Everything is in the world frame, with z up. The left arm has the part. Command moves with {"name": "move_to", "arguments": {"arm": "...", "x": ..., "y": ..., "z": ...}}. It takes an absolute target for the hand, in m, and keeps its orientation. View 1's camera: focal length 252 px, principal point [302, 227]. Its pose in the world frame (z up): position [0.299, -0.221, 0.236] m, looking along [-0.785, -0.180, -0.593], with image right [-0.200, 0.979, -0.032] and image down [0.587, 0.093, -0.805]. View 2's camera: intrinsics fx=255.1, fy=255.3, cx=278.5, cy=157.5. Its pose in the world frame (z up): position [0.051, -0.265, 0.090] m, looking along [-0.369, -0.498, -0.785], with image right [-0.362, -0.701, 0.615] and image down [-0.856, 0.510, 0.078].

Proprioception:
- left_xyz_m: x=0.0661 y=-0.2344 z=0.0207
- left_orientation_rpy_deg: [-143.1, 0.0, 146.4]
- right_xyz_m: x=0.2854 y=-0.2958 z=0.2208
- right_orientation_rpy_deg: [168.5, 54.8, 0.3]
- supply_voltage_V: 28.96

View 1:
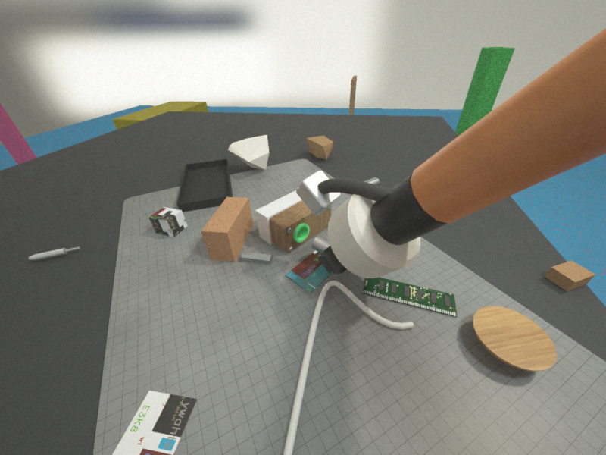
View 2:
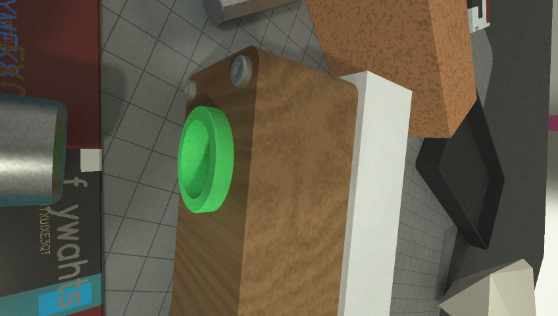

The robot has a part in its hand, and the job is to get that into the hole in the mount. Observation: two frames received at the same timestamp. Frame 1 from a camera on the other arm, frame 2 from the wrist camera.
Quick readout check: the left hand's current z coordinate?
0.0207 m

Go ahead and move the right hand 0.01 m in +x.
{"name": "move_to", "arguments": {"arm": "right", "x": 0.2954, "y": -0.2958, "z": 0.2208}}

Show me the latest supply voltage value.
28.96 V
